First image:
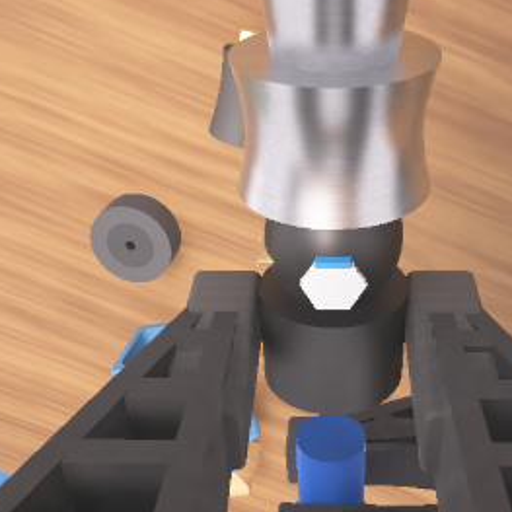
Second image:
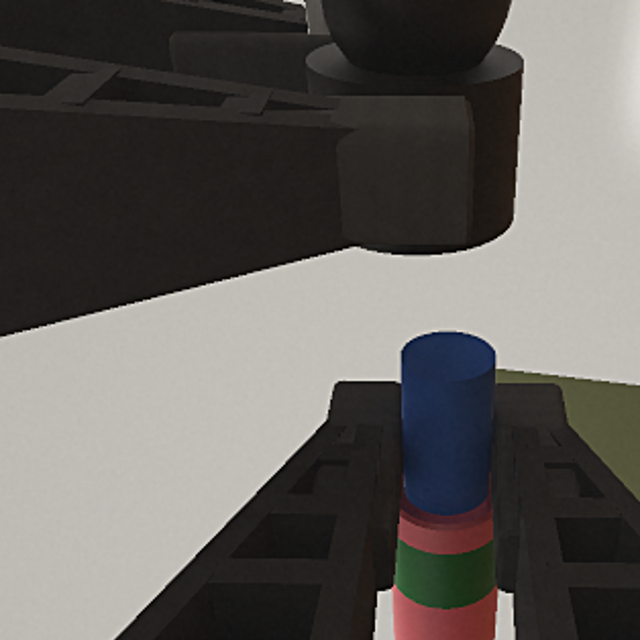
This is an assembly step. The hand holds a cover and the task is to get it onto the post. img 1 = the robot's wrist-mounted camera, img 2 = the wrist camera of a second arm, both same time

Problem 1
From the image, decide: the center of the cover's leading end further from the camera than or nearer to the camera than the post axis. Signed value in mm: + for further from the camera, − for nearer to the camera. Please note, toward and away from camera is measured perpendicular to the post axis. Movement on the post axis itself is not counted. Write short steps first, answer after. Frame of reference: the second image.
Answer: The second image: leading end at (417, 215), post at (448, 355)
The first image: leading end at (333, 370), post at (331, 437)
Let g be the gap along the axis, d the offset away from the second image's camera, and s the offset to the right in the second image
s ≈ -3.5 mm
In the second image it looks 14.5 mm out along the axis: 0.86 g + 0.51 d + 0.01 s = 14.5
In the first image it looks 0.3 mm across the axis (right is positive): -1.0 d + 0.02 s = 0.3
Solving: g = 17.1 mm, d = -0.4 mm
Answer: -0.4
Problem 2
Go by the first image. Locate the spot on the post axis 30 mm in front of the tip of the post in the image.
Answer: (331, 284)
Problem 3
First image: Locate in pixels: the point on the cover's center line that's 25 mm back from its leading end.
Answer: (333, 219)
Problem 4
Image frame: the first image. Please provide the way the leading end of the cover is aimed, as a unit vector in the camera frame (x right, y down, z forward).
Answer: [0.01, 0.80, 0.60]
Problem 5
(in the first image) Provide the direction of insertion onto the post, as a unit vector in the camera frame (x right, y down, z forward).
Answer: [0.01, 0.80, 0.60]
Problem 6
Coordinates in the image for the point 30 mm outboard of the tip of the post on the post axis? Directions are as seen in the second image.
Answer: (452, 83)
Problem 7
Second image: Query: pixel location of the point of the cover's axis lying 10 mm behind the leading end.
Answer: (416, 115)
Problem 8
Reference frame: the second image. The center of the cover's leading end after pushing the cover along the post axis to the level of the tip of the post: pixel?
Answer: (419, 356)
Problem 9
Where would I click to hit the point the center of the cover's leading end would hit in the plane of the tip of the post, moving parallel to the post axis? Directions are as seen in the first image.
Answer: (332, 452)
